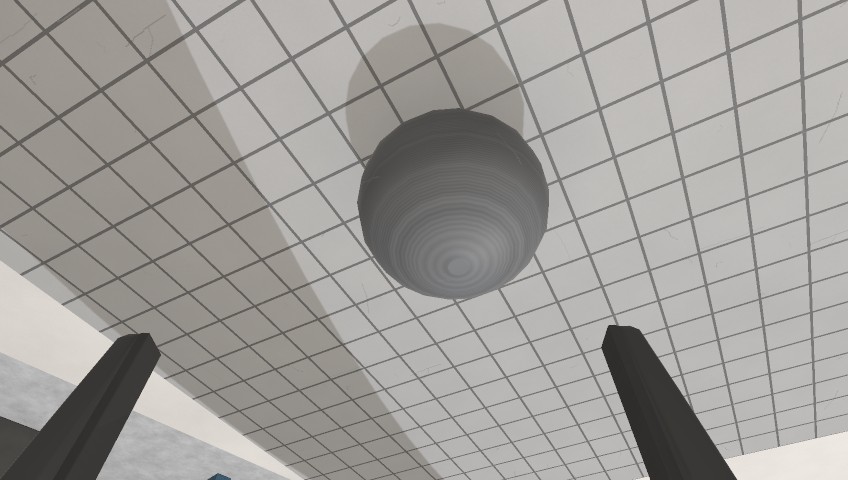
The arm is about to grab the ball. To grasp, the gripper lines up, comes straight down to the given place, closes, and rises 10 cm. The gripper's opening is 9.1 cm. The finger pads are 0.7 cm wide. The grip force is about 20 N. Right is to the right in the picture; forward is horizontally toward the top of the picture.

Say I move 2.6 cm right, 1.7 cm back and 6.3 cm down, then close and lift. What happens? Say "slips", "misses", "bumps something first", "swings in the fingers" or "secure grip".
secure grip

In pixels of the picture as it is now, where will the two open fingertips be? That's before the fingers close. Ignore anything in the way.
(336, 226) and (615, 221)
